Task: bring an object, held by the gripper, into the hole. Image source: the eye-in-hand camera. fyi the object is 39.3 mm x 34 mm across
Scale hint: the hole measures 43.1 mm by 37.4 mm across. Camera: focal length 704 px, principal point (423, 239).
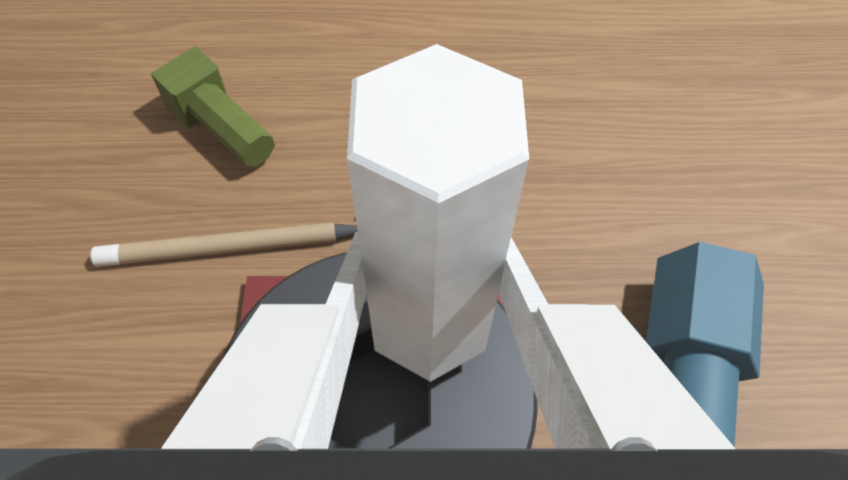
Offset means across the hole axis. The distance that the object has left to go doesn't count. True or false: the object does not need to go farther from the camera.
True
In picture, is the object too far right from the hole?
Yes
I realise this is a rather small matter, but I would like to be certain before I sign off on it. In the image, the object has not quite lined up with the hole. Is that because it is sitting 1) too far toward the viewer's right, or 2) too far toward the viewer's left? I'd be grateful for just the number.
1
